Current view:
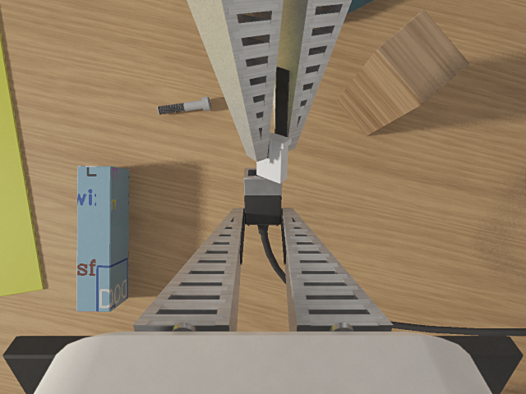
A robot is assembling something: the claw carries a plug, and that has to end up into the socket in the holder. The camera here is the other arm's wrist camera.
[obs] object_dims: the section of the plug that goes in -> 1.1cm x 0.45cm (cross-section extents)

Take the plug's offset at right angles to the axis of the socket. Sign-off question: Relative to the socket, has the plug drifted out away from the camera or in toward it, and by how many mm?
In toward the camera, 3.3 mm
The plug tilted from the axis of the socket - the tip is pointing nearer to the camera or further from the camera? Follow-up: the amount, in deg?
0°
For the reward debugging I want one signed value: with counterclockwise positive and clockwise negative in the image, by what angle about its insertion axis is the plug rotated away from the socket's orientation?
-36°
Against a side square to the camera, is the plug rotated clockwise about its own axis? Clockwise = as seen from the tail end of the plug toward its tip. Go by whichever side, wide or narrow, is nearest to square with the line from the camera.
Yes
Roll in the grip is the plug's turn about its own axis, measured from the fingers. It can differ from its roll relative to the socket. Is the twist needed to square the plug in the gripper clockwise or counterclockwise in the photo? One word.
clockwise
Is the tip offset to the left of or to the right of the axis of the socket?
Right
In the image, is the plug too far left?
No
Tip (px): [271, 177]
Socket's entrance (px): [262, 172]
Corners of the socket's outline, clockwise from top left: [248, 169], [277, 169], [278, 176], [247, 176]
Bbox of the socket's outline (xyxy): [247, 169, 278, 176]
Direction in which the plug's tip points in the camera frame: [0.00, 0.82, 0.57]
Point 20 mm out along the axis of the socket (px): [262, 123]
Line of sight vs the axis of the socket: 59°
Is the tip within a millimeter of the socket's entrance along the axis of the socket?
Yes
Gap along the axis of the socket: 0.1 mm
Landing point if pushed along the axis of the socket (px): [271, 177]
